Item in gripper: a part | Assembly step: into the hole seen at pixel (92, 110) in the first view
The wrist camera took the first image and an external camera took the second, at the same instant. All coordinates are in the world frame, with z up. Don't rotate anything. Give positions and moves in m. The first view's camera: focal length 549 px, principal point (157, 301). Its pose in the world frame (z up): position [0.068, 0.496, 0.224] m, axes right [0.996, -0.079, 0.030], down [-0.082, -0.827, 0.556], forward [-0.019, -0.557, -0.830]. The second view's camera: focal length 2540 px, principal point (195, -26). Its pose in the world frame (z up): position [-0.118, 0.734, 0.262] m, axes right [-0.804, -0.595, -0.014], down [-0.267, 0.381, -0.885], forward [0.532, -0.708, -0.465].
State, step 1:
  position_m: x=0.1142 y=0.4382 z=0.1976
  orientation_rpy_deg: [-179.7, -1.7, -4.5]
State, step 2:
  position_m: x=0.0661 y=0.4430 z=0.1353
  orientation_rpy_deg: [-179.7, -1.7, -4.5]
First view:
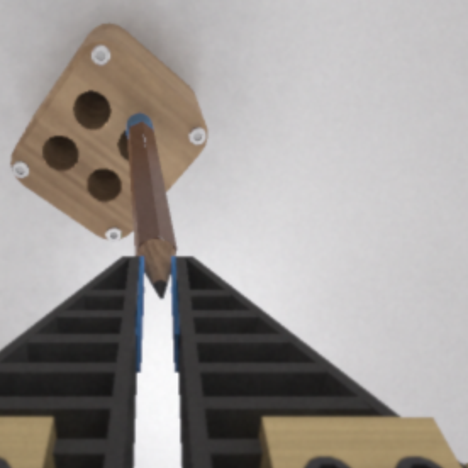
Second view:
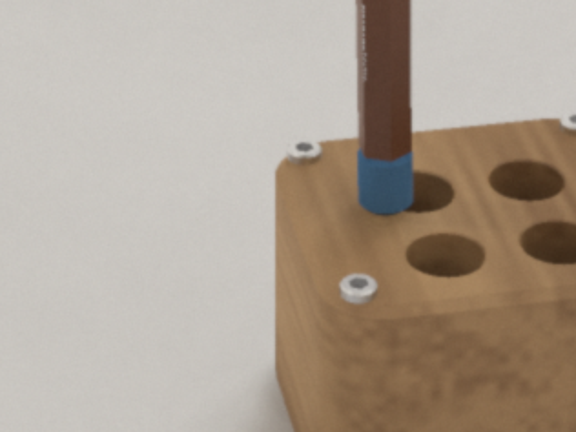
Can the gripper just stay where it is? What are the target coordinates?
x=0.0661 y=0.4430 z=0.1353

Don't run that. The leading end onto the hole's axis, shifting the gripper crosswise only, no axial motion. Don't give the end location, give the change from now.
x=-0.0149 y=0.0061 z=0.0000
